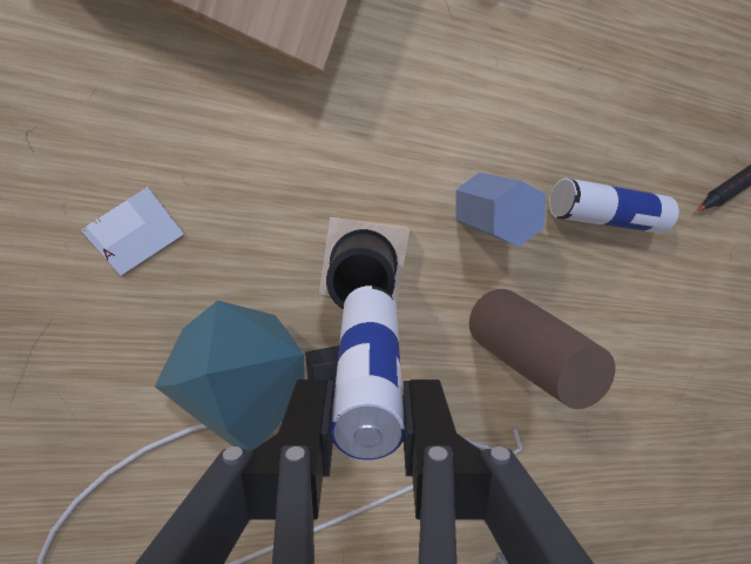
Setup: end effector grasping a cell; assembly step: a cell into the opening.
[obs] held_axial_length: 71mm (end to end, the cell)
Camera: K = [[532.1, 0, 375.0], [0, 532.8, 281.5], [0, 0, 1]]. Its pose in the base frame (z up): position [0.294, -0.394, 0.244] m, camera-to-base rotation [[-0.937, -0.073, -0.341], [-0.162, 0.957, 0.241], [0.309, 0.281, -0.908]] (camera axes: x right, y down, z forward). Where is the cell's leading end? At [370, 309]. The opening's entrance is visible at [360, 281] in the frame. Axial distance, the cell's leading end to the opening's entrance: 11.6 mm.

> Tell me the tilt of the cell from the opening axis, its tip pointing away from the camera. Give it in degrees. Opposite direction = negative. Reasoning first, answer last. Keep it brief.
If it were straight, the cell would be seen about 17° from end-on
It's seen about 30° from end-on
Its rear end leans 30 - 17 = 13° farther from the camera, so its tip points closer to the camera
So: -13
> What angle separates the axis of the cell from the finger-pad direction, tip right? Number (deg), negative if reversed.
0
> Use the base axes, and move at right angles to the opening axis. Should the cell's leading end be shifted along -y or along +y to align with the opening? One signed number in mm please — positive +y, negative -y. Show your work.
Move right ≈ -5.1 mm, along [-0.94, -0.05, 0.32]
Move farther from the camera ≈ -7.8 mm, along [-0.05, 1.00, 0.02]
y: -5.1 × -0.05 + -7.8 × 1.0 = -7.5 mm
So: -7.5
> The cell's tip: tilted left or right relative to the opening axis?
left
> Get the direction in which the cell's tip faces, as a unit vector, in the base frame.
[-0.27, -0.22, -0.94]
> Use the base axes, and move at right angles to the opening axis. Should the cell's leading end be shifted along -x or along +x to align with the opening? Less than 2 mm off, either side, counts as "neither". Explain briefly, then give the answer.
Move right ≈ -5.1 mm, along [-0.94, -0.05, 0.32]
Move farther from the camera ≈ -7.8 mm, along [-0.05, 1.00, 0.02]
x: -5.1 × -0.94 + -7.8 × -0.05 = 5.2 mm
So: +x
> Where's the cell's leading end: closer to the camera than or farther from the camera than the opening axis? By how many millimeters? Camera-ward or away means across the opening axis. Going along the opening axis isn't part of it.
farther, 7.8 mm
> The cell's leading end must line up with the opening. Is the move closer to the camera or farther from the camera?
closer
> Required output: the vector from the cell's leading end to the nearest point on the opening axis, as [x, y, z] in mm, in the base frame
[5.1, -7.5, -1.8]
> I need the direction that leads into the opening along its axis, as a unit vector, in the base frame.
[-0.32, 0.00, -0.95]
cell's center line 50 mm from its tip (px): [368, 388]
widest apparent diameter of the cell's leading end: 53 px
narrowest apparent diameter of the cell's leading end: 46 px
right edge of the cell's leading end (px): [396, 311]
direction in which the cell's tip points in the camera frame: [0.00, -0.45, 0.89]
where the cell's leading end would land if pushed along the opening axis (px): [370, 300]
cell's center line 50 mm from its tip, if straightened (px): [366, 356]
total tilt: 13°
